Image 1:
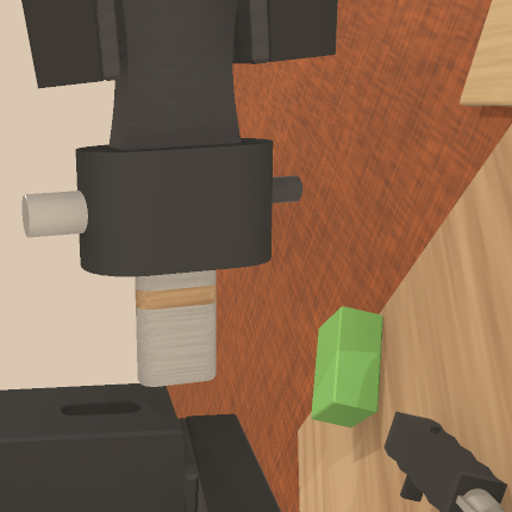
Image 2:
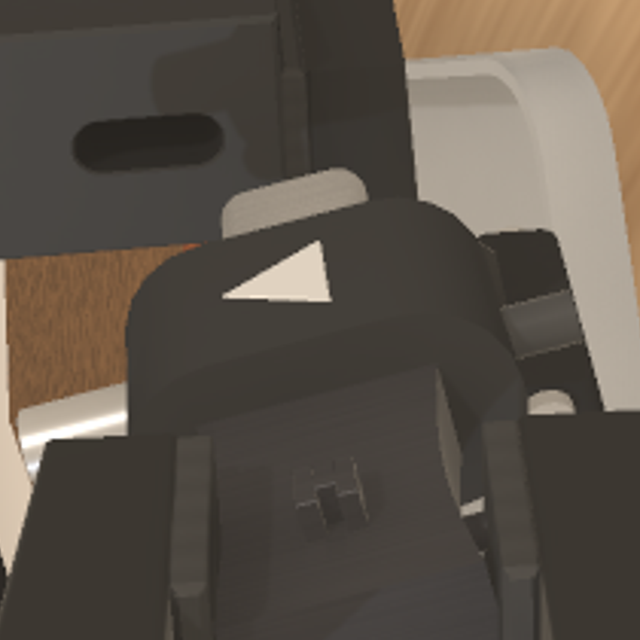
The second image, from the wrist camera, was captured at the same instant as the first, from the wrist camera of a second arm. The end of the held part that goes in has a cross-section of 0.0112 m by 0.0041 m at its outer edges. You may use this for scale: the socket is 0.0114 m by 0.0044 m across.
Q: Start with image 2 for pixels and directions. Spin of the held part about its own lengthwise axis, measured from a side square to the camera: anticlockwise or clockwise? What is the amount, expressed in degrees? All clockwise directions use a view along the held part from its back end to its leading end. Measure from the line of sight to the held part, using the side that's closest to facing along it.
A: anticlockwise, 7°
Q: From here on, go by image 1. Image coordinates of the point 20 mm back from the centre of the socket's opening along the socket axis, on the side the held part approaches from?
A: [96, 272]
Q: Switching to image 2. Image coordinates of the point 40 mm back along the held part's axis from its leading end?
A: [341, 515]
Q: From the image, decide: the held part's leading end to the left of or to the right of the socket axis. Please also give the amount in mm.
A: right, 10.5 mm
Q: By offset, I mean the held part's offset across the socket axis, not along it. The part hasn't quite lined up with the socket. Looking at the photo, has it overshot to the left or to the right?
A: It has overshot to the right.
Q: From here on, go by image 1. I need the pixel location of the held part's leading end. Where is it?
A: [177, 379]
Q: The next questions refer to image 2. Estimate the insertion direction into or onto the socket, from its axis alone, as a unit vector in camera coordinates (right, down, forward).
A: [-0.09, -0.46, 0.89]
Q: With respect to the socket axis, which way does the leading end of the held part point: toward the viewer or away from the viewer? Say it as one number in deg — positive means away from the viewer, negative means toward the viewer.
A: 1
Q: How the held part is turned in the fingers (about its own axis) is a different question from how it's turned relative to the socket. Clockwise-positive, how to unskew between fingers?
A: +11°
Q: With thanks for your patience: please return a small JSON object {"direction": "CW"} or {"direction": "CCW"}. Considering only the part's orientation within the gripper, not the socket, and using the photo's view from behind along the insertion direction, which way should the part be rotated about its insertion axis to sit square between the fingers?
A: {"direction": "CW"}
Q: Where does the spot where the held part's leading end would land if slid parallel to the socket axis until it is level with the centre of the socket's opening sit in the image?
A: [288, 171]
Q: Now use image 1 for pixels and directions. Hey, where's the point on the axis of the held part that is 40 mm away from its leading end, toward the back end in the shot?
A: [173, 80]
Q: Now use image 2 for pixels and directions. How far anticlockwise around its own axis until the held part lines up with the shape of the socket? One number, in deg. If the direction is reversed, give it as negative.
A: -11
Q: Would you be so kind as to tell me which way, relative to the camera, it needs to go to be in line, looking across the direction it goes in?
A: Toward the camera
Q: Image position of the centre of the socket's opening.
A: [148, 144]
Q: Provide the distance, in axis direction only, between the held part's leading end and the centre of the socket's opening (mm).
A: 5.1 mm
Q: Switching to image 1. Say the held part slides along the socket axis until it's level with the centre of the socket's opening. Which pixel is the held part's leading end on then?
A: [177, 413]
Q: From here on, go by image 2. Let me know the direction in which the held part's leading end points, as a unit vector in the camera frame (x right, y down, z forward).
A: [-0.09, -0.44, 0.90]
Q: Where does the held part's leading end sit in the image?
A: [292, 203]
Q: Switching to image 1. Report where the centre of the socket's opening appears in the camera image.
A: [101, 408]
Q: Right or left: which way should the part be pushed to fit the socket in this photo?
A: It should be pushed to the left.
